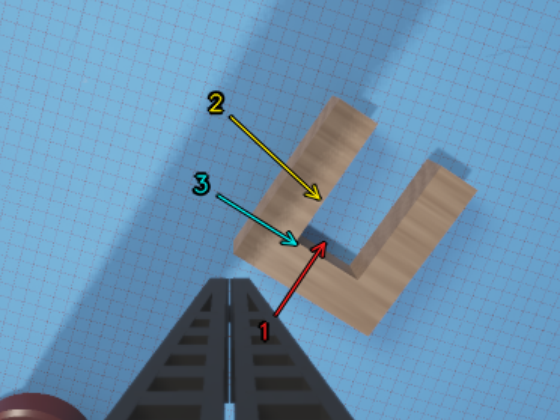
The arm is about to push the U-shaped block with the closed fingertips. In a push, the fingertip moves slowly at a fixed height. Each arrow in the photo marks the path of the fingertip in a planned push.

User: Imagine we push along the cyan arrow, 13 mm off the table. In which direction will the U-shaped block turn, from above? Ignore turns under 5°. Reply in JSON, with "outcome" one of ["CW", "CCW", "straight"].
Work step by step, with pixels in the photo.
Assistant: The push goes from [218, 195] to [295, 243].
In the photo, it goes mostly right.
The center of mass is at [343, 226].
The push's line passes below the center of mass.
Pushing right, below the center of mass, turns it counterclockwise.
Answer: {"outcome": "CCW"}
